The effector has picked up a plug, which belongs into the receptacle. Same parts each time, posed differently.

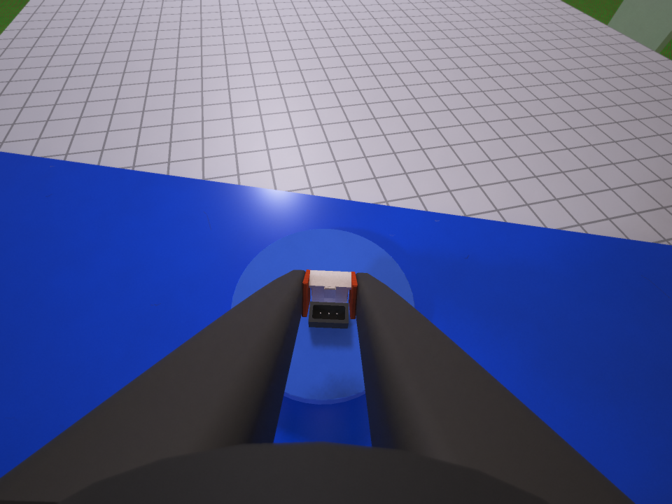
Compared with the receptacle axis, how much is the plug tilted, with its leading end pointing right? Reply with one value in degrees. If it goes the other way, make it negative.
0
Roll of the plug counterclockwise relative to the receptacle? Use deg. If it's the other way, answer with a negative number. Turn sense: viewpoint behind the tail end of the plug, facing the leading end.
0
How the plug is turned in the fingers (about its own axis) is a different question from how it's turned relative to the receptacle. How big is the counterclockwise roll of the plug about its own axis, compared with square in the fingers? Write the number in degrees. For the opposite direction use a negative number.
0

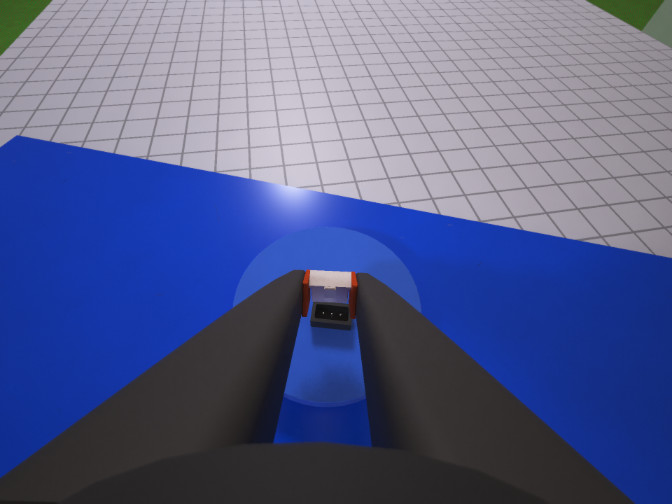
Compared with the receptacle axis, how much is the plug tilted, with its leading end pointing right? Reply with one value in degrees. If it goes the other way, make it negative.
0
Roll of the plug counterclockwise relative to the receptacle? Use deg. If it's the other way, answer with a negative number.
4
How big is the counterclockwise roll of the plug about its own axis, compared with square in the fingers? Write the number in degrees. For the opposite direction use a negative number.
0

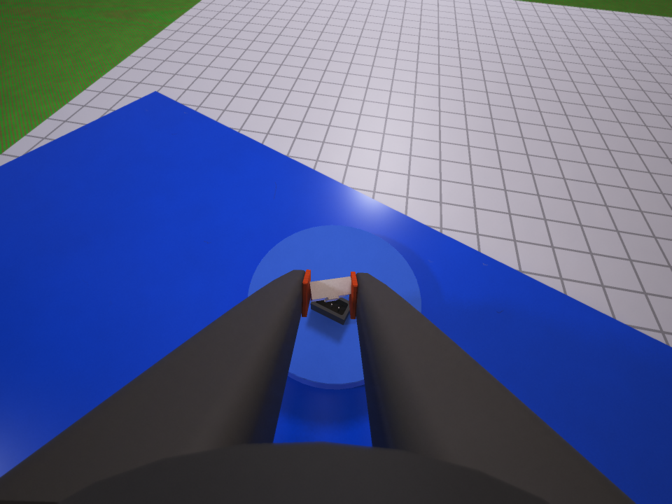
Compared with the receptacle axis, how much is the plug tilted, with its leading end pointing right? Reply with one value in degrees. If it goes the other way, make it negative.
-8
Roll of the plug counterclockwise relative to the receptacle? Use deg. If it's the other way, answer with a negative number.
38
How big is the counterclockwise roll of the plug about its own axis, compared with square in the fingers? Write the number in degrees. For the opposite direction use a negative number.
12

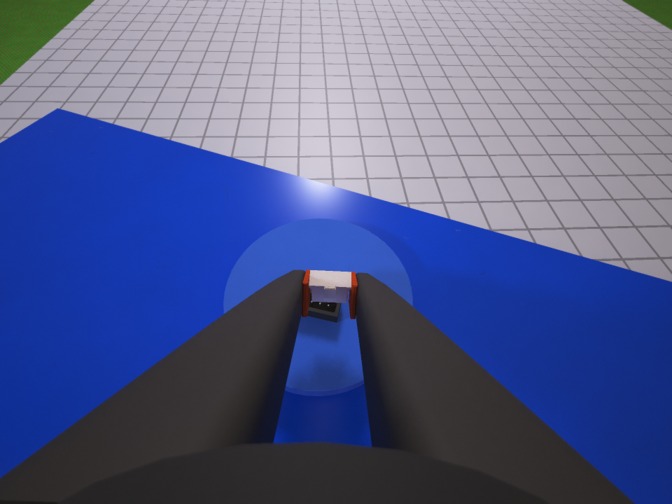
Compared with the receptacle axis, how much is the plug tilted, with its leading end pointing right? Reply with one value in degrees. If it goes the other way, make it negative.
0
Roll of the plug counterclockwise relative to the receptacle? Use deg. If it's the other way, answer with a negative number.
11
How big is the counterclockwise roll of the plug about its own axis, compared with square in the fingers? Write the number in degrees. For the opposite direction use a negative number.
0

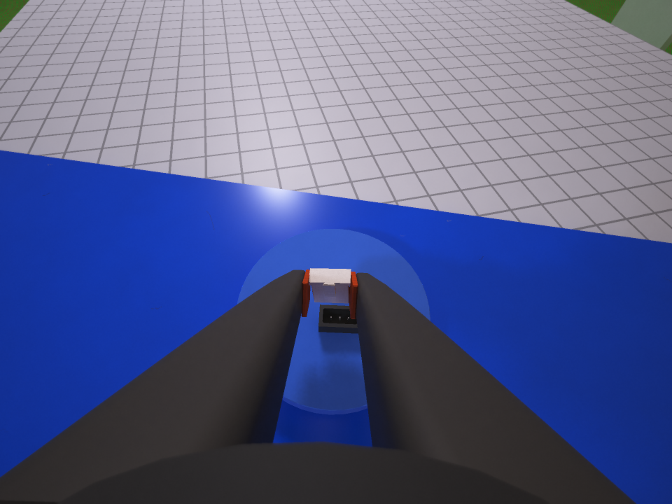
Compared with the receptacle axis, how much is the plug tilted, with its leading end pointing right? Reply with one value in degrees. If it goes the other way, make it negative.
6
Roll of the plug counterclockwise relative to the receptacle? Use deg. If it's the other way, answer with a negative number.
-2
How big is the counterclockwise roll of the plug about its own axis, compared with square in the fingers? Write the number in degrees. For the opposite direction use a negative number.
-2

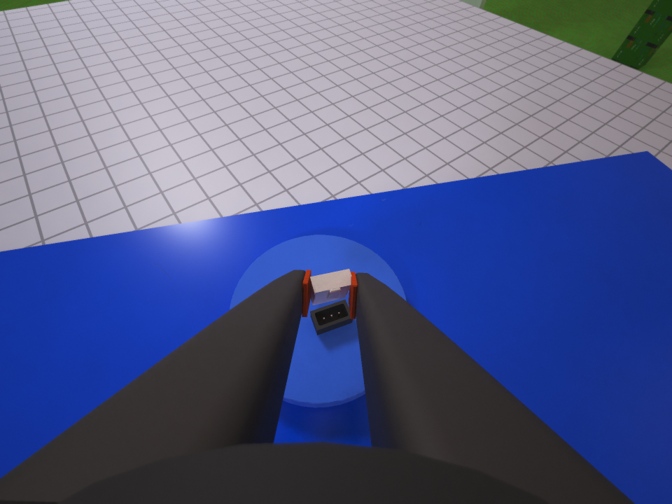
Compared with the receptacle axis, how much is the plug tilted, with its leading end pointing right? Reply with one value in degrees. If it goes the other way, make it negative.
-7
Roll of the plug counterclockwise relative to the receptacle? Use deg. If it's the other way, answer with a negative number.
-4
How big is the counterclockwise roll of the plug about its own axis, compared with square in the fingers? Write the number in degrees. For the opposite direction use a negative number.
19

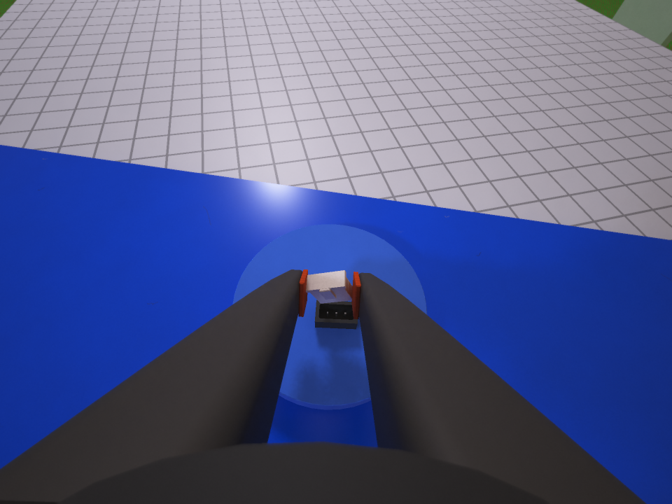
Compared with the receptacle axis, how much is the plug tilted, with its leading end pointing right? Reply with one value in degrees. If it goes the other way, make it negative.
20
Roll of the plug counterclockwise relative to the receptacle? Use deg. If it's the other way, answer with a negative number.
0
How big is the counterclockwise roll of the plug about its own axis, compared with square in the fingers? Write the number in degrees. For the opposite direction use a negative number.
1

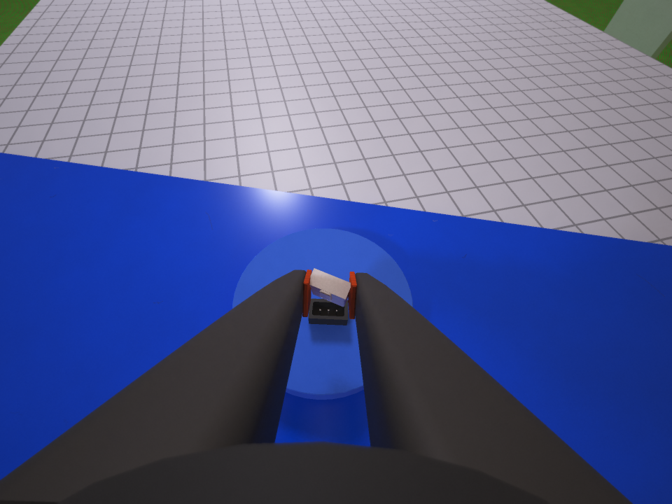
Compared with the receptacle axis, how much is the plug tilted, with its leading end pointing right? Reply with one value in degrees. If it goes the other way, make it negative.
3
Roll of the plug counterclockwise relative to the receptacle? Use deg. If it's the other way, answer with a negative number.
-21
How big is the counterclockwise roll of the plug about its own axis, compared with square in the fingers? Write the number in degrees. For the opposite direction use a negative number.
-21
